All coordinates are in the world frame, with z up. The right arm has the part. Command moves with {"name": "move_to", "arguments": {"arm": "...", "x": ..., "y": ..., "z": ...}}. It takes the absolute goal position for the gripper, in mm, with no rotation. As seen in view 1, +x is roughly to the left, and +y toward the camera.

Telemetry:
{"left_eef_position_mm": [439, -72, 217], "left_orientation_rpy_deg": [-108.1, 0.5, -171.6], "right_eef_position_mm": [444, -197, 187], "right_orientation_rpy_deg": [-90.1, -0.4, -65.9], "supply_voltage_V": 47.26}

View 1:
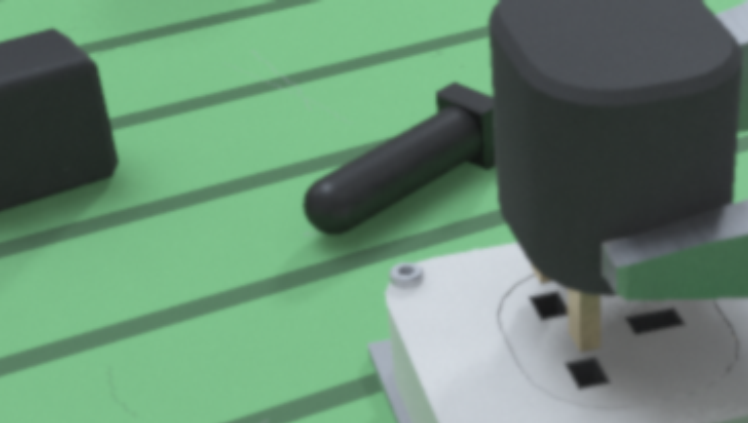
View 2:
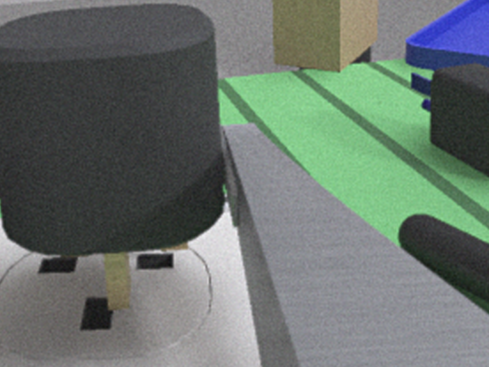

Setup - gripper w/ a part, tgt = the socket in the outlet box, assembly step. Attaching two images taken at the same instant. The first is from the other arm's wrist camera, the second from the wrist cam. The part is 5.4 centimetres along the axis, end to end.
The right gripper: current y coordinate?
-197 mm
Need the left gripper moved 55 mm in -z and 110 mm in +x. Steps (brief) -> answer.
Now at [439, -72, 217]
Move by [110, 0, -55]
x: 439 + 110 = 549
y: -72 + 0 = -72
z: 217 - 55 = 162
So: {"name": "move_to", "arguments": {"arm": "left", "x": 549, "y": -72, "z": 162}}
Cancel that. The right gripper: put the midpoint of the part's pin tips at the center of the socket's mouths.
{"name": "move_to", "arguments": {"arm": "right", "x": 443, "y": -192, "z": 183}}
